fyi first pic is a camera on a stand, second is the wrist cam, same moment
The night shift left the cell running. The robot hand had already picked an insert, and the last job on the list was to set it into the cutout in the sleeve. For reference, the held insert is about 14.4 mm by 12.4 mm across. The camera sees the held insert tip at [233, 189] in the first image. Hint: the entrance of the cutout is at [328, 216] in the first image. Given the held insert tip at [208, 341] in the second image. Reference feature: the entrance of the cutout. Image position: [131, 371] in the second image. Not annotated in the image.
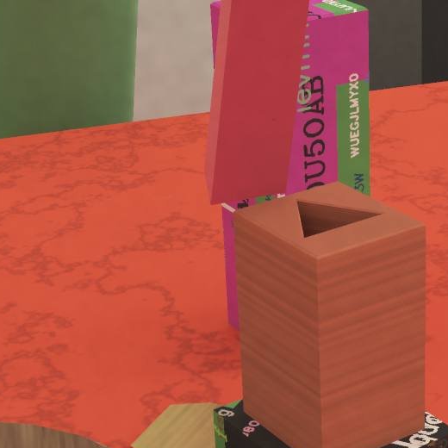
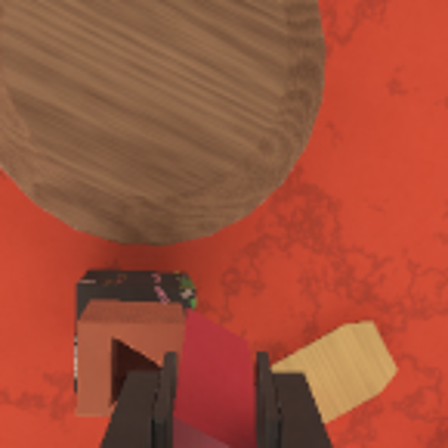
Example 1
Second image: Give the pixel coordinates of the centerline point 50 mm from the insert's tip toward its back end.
[204, 441]

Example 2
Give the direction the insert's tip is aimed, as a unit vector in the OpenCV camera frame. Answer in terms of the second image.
[0.00, -0.31, 0.95]

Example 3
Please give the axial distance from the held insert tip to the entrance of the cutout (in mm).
1.3 mm

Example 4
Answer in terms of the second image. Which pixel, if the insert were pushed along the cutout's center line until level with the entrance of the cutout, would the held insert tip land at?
[207, 340]

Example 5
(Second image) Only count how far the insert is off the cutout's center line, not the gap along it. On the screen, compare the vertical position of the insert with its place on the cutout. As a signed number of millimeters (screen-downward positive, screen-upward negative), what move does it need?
+6.4 mm

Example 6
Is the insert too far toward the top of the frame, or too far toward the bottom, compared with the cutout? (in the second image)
Too far toward the top

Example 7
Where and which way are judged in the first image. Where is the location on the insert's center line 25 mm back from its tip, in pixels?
[250, 35]

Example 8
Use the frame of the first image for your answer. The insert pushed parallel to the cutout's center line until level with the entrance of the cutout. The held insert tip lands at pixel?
[234, 197]

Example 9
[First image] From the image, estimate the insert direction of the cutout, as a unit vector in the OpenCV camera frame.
[0.01, 0.92, 0.40]

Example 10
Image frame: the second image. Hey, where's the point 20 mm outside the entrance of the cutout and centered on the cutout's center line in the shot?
[129, 394]

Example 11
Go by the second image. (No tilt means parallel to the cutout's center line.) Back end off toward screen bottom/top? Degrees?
Toward screen bottom, 7.1°

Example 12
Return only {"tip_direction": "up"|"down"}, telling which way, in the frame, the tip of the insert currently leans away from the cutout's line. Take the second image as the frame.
{"tip_direction": "up"}

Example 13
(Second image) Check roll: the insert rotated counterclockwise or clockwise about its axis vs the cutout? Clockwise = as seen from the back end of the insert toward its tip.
counterclockwise

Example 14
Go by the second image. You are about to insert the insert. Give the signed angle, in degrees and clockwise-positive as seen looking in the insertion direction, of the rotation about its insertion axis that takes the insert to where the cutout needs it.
+3.1°
